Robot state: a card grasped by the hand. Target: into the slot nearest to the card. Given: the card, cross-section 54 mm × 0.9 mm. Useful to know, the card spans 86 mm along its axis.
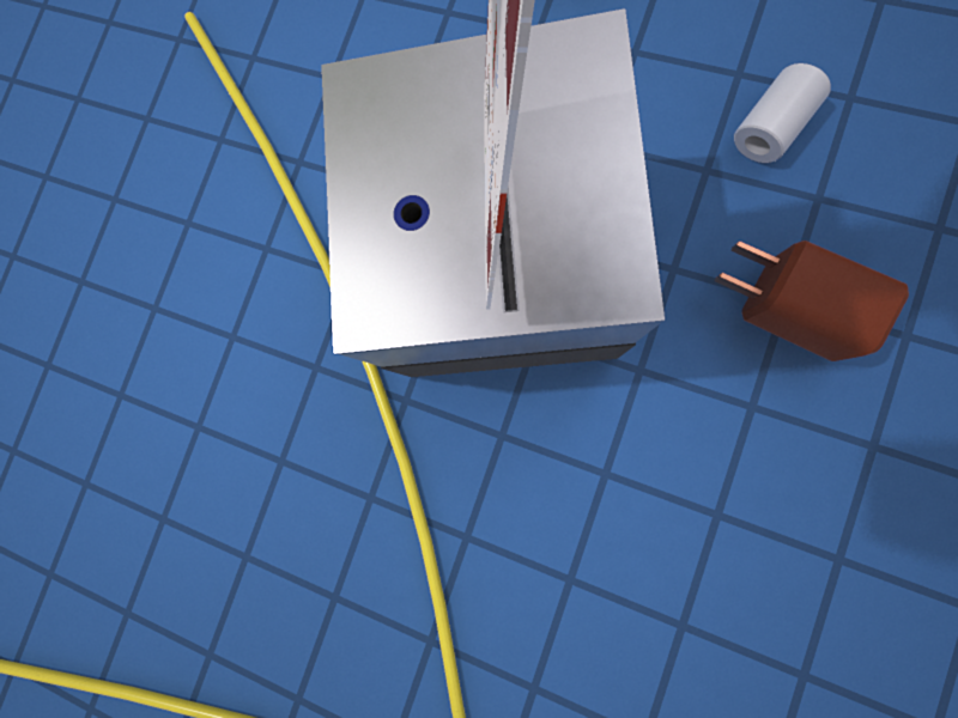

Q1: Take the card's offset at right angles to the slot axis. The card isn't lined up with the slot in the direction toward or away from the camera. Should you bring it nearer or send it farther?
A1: Farther

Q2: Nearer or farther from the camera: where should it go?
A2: farther

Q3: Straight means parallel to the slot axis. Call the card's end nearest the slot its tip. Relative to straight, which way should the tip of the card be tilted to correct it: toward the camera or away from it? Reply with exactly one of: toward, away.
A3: away

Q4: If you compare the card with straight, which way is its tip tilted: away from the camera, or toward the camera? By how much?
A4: Toward the camera, 5 degrees

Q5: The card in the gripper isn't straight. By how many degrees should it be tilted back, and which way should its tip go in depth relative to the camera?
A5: 5°, tip away from the camera

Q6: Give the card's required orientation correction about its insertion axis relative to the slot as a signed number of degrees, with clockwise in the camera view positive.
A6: -4°

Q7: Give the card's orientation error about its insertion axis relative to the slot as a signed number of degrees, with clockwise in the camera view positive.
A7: 4°

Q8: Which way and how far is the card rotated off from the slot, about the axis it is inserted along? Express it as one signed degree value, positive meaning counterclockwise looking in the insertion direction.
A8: -4°

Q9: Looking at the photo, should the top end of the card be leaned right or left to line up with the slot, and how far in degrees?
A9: Left, 10°

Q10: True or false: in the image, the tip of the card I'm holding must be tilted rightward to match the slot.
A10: True

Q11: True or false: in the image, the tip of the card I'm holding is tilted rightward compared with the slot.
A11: False

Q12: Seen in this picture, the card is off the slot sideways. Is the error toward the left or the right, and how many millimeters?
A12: Toward the left, 3.2 mm

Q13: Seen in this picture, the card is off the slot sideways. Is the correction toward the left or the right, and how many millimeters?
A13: Toward the right, 3.2 mm

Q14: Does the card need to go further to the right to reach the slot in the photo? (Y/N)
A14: Y
